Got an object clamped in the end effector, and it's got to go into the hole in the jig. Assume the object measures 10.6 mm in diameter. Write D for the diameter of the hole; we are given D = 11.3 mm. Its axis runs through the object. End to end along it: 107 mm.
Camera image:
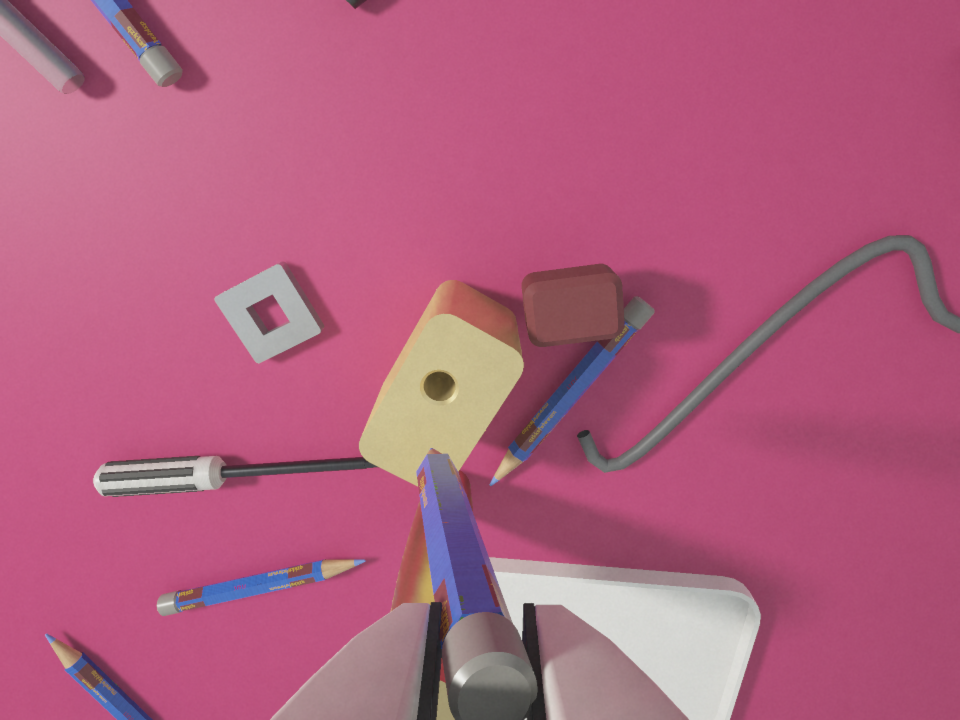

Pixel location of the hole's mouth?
(439, 387)
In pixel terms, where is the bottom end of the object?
(431, 449)
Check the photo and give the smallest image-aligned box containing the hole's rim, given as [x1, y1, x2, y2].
[423, 372, 455, 402]
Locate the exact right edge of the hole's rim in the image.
(455, 390)
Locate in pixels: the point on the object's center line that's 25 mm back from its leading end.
(438, 477)
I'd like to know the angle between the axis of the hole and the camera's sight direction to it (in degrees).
23
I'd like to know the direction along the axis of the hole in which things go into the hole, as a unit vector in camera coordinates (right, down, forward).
[0.01, -0.35, 0.94]
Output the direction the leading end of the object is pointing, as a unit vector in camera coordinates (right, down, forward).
[-0.15, -0.13, 0.98]
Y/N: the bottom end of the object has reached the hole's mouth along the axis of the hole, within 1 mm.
No
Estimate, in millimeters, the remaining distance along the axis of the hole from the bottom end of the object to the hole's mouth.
42 mm
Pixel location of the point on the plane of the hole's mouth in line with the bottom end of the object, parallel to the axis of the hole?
(441, 392)
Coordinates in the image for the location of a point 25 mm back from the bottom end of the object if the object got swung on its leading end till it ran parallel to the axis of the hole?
(423, 498)
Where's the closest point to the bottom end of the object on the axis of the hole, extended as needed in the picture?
(428, 444)
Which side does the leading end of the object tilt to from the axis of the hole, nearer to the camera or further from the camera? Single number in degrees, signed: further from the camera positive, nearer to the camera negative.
14
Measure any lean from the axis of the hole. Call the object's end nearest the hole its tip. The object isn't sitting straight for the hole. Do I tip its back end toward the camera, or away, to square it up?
Away
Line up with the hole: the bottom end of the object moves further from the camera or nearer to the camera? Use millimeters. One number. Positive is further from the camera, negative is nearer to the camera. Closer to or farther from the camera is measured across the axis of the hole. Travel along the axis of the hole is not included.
-1
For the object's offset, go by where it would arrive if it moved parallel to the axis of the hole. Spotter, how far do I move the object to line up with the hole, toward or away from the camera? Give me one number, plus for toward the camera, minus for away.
+1 mm
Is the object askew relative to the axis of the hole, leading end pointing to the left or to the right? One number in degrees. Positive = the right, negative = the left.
-6
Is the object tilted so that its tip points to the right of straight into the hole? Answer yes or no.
no
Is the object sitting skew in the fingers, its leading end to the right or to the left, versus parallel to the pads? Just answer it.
Left
